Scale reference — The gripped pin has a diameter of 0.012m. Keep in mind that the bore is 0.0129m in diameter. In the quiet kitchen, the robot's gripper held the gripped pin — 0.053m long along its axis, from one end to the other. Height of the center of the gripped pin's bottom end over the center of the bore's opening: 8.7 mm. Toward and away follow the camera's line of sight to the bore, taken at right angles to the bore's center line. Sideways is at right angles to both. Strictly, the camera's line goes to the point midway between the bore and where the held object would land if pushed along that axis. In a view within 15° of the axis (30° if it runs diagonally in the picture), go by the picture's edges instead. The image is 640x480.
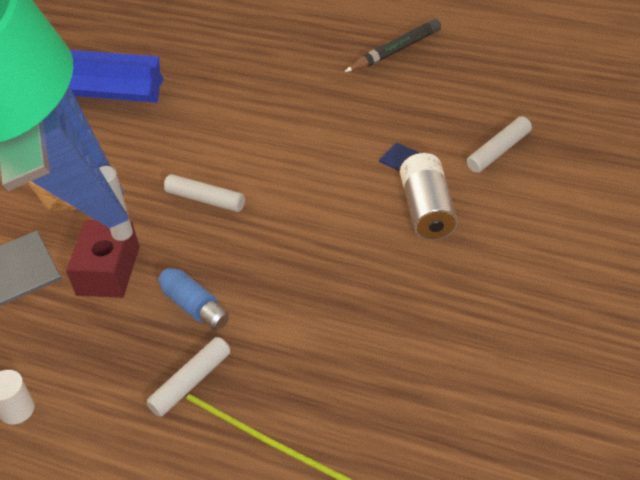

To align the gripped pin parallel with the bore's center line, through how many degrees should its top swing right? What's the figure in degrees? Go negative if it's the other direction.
-1
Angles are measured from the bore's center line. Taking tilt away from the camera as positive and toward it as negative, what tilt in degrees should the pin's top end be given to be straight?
+6°
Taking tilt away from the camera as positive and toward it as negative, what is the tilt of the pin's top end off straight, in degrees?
-6°
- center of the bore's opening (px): [102, 248]
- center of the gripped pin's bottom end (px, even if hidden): [122, 233]
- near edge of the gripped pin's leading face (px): [124, 239]
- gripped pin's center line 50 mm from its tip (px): [105, 176]
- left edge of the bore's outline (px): [91, 251]
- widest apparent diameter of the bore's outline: 22 px
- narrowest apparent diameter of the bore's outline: 16 px
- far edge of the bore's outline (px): [100, 240]
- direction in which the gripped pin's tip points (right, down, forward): [0.02, 0.61, 0.80]
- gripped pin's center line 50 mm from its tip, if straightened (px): [102, 170]
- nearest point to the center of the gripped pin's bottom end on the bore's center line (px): [99, 238]
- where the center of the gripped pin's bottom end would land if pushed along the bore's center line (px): [125, 243]
